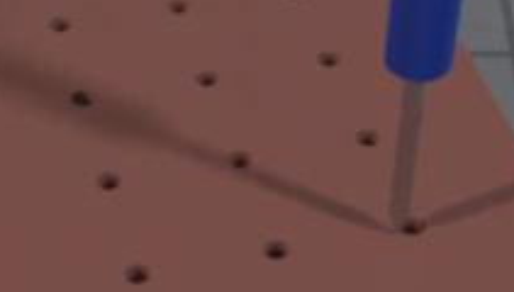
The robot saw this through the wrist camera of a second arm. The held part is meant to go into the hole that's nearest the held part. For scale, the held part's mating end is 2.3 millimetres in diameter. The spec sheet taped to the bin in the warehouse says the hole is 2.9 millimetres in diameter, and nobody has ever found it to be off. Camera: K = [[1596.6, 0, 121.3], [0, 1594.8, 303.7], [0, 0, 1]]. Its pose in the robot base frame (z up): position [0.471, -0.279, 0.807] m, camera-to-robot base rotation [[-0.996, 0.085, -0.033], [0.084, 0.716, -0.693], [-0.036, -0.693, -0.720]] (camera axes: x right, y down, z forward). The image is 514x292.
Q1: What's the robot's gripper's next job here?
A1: Shift the held part 1 mm to the right and 2 mm further from the camera. Then push it straight in.
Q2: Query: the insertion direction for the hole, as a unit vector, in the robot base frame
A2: [0.00, 0.00, -1.00]
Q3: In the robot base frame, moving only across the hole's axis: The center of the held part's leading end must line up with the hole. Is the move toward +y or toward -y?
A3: -y
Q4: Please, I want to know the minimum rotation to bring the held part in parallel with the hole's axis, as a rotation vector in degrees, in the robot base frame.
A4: [-1, 0, 0]
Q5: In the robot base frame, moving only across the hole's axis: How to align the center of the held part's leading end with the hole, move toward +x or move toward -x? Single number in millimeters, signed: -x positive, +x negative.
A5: 2
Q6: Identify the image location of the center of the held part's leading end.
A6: (396, 233)
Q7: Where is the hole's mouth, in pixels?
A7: (411, 225)
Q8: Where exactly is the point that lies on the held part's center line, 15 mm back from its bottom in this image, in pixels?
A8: (410, 124)
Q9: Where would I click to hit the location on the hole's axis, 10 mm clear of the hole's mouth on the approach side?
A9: (420, 155)
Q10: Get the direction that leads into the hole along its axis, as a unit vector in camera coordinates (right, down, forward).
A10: [0.04, 0.69, 0.72]
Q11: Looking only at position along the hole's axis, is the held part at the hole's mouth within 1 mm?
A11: Yes
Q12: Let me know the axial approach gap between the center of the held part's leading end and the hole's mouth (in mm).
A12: 0
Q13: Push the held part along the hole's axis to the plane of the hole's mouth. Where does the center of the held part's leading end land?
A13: (396, 234)
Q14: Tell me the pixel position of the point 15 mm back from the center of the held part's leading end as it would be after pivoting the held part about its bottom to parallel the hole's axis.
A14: (409, 125)
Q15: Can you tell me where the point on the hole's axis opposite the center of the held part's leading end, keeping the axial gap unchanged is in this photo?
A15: (411, 224)
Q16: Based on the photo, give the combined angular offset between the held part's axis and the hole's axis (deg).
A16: 1
